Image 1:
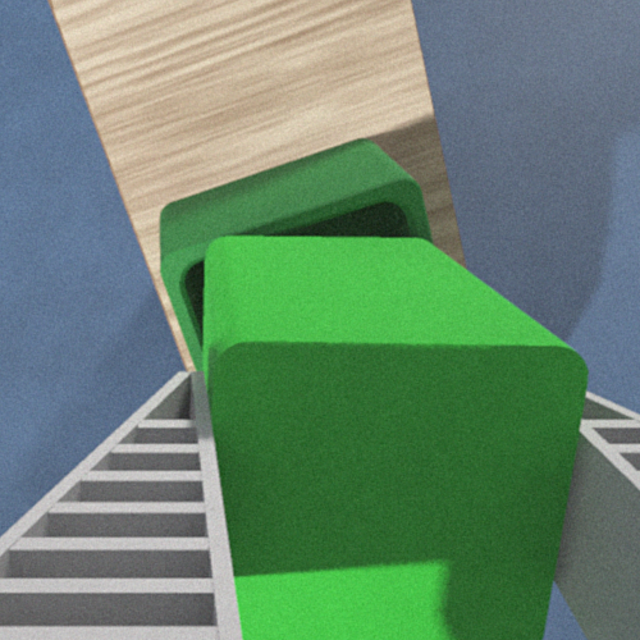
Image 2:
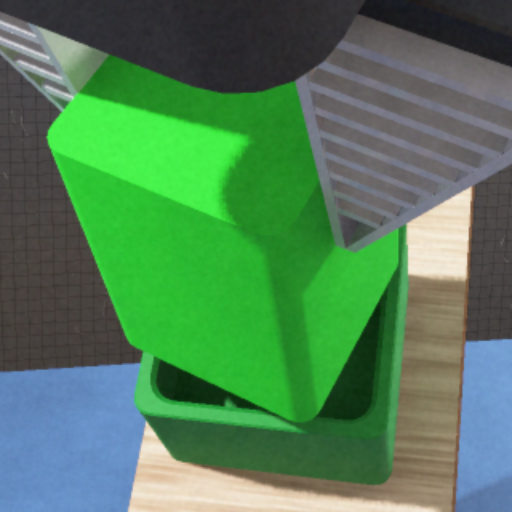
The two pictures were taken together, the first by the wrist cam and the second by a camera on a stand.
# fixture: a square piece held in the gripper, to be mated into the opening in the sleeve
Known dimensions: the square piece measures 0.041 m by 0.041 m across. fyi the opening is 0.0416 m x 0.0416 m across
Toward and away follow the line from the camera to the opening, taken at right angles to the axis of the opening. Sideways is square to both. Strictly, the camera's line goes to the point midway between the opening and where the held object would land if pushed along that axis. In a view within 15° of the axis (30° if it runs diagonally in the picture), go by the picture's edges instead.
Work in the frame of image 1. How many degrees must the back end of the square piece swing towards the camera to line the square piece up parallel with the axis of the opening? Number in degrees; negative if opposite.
-7
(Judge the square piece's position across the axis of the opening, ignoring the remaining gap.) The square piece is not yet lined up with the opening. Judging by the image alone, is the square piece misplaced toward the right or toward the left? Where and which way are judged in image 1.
Toward the left
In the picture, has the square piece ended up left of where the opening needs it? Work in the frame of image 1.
Yes
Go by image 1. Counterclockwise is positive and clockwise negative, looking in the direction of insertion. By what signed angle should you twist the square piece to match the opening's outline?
+19°
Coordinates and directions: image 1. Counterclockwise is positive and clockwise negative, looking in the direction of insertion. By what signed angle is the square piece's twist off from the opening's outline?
-19°
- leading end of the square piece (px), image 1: (314,347)
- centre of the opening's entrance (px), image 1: (317,334)
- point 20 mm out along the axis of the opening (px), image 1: (338,383)
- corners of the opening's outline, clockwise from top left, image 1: (178,270), (402,196), (448,393), (244,453)
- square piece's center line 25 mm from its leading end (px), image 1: (336,397)
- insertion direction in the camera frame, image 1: [0.01, -0.43, 0.90]
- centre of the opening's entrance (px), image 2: (274,304)
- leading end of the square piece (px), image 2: (263,294)
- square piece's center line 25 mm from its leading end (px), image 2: (250,222)
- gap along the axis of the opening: 5 mm
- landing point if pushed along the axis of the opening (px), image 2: (266,304)
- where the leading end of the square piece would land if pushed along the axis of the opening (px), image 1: (310,336)
